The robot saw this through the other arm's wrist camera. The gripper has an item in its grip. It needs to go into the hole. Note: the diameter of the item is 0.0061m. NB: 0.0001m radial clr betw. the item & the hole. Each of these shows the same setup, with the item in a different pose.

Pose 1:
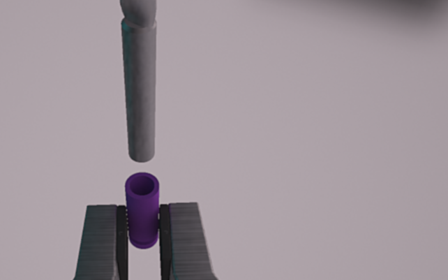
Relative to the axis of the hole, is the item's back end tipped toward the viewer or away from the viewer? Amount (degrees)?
1 deg toward
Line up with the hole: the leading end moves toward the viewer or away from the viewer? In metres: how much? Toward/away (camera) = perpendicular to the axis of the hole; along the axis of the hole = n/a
0.0000 m
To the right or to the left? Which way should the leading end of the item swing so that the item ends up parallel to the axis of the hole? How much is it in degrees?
0 deg
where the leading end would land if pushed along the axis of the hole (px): (142, 185)
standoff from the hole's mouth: 0.0118 m

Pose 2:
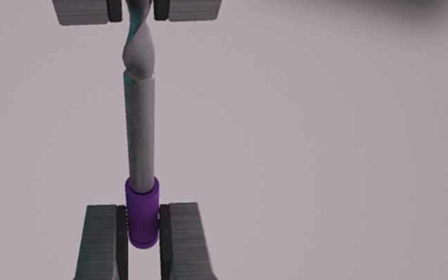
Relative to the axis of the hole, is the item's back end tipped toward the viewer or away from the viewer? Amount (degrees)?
0 deg
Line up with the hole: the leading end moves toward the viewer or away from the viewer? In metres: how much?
0.0000 m
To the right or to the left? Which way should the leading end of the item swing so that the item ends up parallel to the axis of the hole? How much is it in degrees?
0 deg
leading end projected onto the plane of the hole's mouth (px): (142, 185)
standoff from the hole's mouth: 0.0004 m

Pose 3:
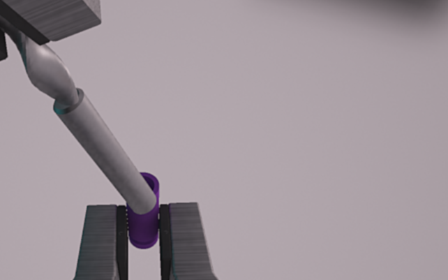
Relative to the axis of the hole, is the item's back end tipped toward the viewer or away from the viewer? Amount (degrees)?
1 deg toward
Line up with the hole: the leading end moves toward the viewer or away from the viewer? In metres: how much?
0.0102 m away
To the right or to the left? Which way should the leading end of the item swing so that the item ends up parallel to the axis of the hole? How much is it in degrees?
22 deg left
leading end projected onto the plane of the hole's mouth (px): (145, 219)
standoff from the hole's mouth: 0.0062 m

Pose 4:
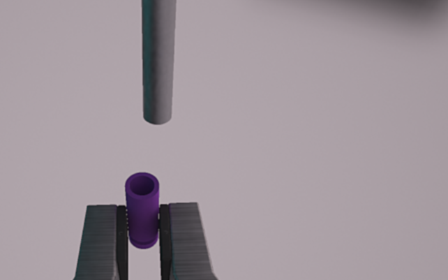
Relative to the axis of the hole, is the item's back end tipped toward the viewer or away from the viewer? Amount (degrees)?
8 deg away
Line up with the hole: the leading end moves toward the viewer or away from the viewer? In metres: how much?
0.0004 m toward
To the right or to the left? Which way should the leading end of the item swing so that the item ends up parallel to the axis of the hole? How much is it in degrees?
0 deg
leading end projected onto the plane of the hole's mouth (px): (156, 184)
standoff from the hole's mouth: 0.0228 m

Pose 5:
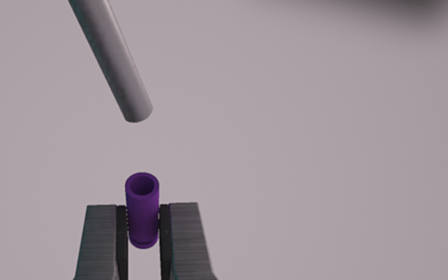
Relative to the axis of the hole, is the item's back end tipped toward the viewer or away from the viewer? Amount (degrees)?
8 deg away
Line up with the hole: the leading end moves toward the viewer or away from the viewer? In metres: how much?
0.0035 m away
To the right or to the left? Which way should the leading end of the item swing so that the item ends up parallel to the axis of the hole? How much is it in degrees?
19 deg left
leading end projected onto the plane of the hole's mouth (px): (142, 196)
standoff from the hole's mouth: 0.0275 m

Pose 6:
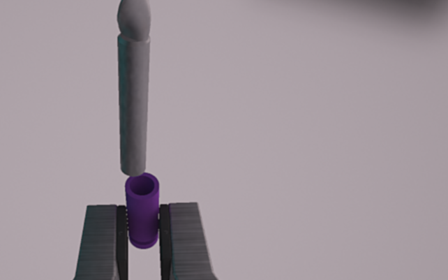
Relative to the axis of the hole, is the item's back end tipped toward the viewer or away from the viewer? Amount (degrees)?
5 deg away
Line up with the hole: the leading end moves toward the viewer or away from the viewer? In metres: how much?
0.0001 m away
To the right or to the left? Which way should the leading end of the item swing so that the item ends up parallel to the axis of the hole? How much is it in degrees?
2 deg right
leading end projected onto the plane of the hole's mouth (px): (133, 186)
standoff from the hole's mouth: 0.0067 m

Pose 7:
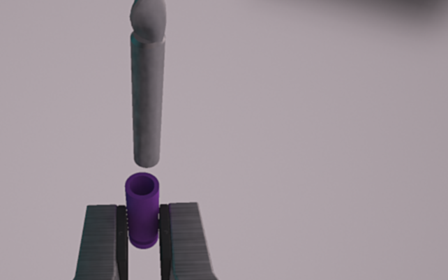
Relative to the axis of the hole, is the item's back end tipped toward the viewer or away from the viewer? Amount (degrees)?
3 deg toward
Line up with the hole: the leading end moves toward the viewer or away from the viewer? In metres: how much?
0.0001 m away
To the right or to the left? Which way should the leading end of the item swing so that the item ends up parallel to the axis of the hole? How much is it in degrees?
1 deg right
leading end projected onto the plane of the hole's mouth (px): (147, 185)
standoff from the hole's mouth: 0.0101 m

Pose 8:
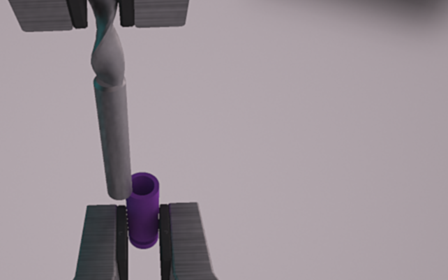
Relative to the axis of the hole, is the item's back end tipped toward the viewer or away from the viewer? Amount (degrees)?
0 deg
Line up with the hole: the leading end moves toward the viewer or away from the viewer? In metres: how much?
0.0026 m away
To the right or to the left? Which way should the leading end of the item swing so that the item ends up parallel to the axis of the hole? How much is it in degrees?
0 deg
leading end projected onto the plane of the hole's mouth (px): (120, 194)
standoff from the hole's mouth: 0.0013 m
